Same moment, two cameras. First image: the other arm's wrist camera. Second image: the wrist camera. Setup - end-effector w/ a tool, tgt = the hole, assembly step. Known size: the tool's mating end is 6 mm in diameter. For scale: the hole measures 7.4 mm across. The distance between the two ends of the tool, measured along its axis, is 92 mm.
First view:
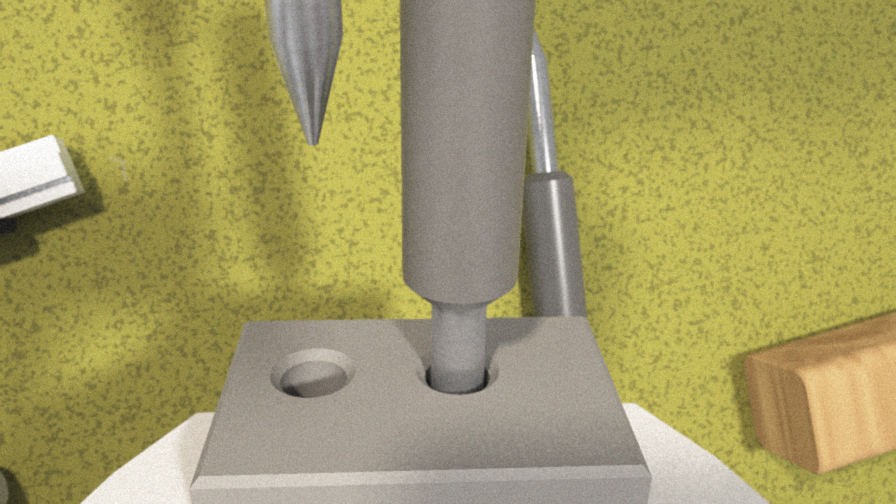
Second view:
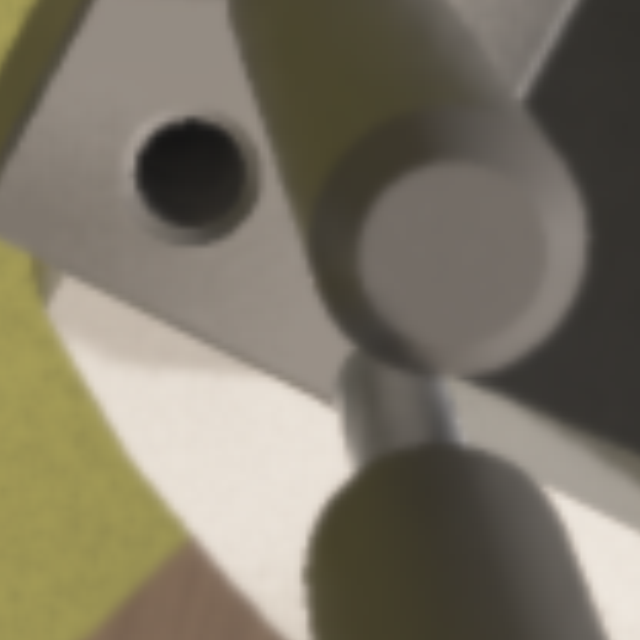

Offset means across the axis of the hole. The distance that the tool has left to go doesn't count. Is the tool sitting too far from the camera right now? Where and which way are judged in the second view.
Yes
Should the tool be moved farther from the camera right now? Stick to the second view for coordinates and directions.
No
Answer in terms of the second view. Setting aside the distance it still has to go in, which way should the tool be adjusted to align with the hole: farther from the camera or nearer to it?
Nearer
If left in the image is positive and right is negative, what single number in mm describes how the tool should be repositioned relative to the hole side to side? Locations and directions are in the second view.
+8.1 mm
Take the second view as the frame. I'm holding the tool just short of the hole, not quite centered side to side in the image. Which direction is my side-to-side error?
Rightward.
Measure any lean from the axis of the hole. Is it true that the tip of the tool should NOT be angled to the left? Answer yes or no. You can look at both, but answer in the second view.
no
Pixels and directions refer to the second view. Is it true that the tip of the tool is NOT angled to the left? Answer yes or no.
yes
